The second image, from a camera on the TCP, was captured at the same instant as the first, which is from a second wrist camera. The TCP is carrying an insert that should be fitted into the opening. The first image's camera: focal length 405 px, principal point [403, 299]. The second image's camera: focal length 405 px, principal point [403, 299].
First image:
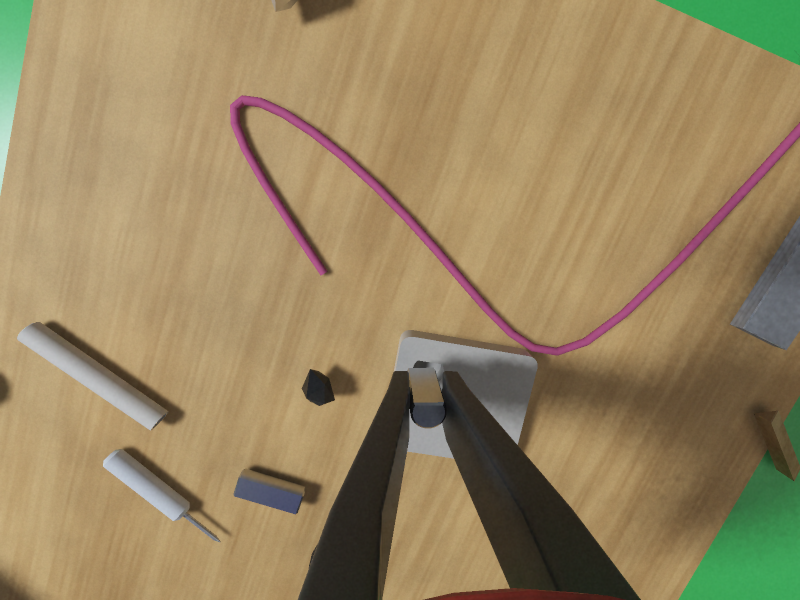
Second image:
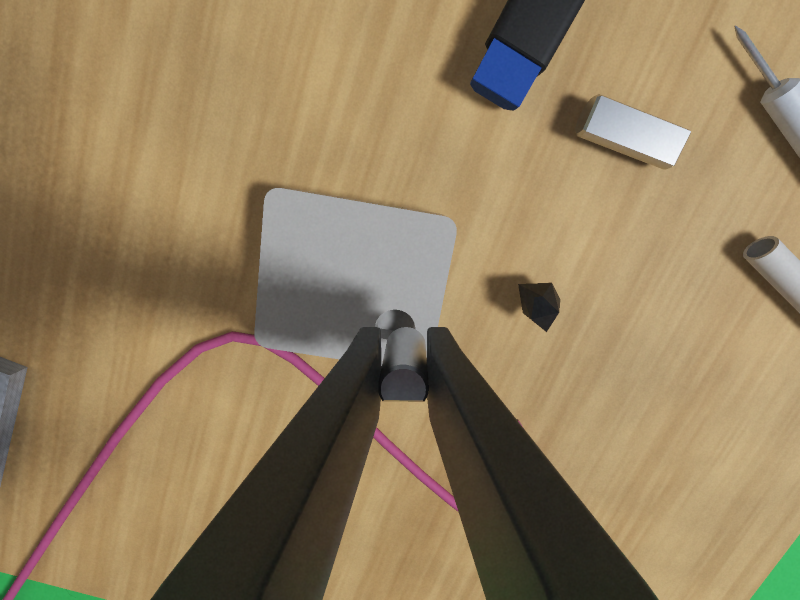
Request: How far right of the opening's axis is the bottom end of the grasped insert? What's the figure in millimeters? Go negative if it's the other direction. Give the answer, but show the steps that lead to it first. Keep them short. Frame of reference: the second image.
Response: Tip at [406, 345], opening at [395, 329]
Gap along the axis ≈ 10.9 mm
Pushed straight in, it lands at [406, 334]
Its miss has a component of 11.2 px right
Scale that way ≈ 2.54 px/mm
Offset = 11.2 / 2.54 = 4.4 mm
=> 4.4
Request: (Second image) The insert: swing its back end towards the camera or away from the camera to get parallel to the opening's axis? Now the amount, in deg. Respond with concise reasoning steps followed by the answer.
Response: If it were straight, the insert would be seen about 22° from end-on
It's seen about 20° from end-on
Its back end leans 22 - 20 = 2° towards the camera, so its tip points away from the camera
=> away, 2 deg
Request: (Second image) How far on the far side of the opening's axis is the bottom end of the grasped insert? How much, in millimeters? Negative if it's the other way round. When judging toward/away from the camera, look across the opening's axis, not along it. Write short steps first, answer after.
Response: The second image: tip at [406, 345], opening at [395, 329]
The first image: tip at [421, 375], opening at [428, 371]
Let g be the gap along the axis, d the offset away from the second image's camera, and s the offset to the right in the second image
s ≈ 4.4 mm
In the second image it looks 5.6 mm out along the axis: 0.34 g + 0.94 d - 0.04 s = 5.6
In the first image it looks 1.1 mm out along the axis: 0.38 g - 0.9 d - 0.24 s = 1.1
Solving: g = 10.9 mm, d = 2.2 mm
=> 2.2
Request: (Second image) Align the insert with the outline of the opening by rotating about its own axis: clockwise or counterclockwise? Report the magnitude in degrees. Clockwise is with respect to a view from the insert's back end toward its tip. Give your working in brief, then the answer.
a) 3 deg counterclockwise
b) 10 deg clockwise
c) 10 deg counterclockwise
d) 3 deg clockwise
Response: Across its tip, its midline runs from [389, 344] to [423, 345]
Matched to the opening, that would run from [389, 342] to [423, 348]
So it's rolled about 10° counterclockwise
=> b
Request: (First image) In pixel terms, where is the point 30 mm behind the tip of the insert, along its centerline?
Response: [427, 405]
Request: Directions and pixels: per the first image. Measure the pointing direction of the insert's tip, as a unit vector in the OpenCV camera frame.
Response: [-0.04, -0.23, 0.97]
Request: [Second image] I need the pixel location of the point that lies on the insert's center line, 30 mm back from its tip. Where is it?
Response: [403, 380]
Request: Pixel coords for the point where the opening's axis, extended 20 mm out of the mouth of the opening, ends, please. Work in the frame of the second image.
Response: [393, 348]
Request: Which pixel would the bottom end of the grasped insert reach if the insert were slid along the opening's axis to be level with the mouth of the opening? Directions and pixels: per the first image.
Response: [419, 366]
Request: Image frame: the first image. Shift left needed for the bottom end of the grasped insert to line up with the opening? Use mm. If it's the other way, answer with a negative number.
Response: -3.8
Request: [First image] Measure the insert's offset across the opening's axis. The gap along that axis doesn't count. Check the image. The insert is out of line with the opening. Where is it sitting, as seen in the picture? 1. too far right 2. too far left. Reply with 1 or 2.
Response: 2
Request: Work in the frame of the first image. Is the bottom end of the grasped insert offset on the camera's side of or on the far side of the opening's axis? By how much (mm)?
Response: camera's side, 3.2 mm
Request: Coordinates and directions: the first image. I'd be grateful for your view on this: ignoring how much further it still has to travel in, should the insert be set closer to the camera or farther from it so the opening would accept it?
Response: farther
